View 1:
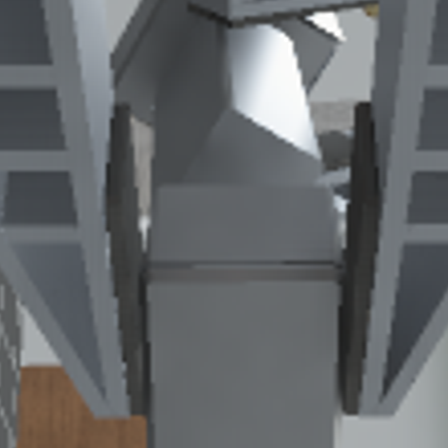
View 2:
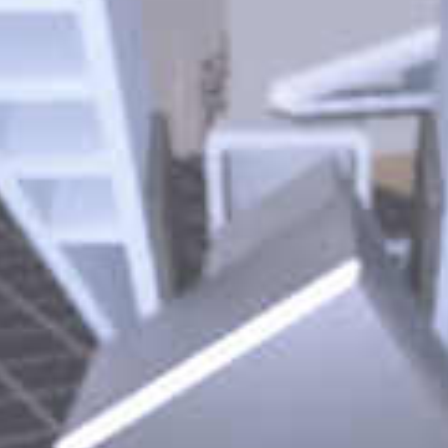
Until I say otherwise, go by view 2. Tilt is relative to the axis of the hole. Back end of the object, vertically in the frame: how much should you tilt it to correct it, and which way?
2.7°, up

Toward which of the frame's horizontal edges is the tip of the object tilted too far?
Toward the top edge

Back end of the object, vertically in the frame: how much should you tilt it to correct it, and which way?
2.7°, up

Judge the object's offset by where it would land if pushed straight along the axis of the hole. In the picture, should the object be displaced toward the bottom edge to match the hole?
No

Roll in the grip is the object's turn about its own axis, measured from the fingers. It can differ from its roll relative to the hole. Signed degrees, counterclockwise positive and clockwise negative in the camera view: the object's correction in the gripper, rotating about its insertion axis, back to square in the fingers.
-31.9°

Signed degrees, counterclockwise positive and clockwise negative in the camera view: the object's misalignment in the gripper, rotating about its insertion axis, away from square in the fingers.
31.9°

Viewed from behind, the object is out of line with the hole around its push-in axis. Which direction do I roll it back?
Clockwise

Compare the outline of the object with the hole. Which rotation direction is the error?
Counterclockwise

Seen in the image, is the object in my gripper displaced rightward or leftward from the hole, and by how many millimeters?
Rightward, 1.7 mm

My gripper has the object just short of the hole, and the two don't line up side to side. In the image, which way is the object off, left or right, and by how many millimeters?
Right, 1.7 mm
